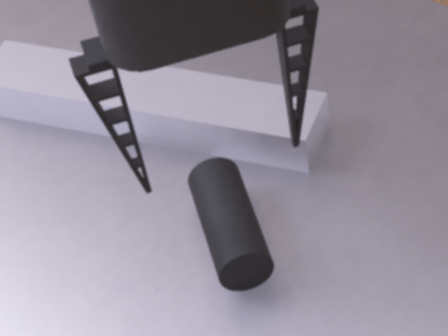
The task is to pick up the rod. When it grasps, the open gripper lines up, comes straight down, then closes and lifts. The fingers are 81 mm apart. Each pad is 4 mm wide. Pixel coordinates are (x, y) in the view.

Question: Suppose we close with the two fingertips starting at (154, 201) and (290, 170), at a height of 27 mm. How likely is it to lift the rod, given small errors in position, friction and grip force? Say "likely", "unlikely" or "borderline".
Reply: borderline
